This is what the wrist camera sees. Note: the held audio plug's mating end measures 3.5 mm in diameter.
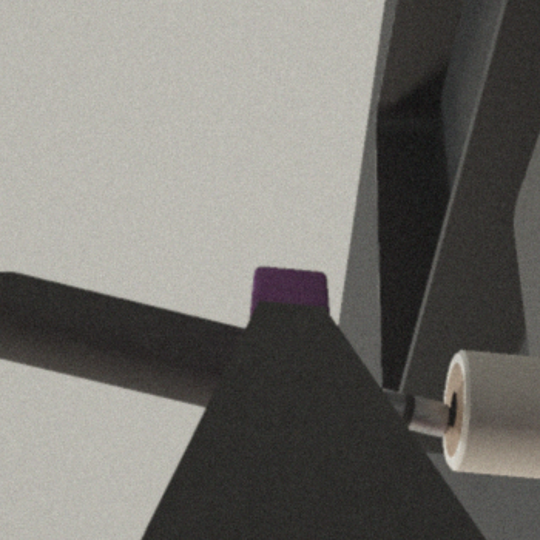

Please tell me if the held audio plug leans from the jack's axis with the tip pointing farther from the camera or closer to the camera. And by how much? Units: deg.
5° farther
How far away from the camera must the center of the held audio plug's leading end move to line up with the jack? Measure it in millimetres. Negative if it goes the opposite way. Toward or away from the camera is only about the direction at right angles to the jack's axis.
-0.8
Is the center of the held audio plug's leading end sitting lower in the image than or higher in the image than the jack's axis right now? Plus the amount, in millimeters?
1.3 mm lower
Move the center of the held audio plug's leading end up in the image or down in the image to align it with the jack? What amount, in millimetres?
1.3 mm up
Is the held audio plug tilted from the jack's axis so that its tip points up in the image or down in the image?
Down
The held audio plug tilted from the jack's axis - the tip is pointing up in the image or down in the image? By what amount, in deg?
8° down
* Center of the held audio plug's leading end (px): (448, 421)
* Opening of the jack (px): (453, 409)
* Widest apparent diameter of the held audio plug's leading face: 24 px
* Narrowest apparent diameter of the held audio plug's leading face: 6 px
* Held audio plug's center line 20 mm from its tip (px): (263, 376)
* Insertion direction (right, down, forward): [1.00, 0.10, 0.03]
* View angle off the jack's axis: 79°
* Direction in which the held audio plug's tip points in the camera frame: [0.97, 0.25, 0.08]
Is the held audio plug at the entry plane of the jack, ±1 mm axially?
Yes
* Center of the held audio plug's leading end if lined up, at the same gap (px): (450, 409)
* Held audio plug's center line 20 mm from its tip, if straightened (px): (257, 404)
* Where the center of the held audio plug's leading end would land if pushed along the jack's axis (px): (451, 421)
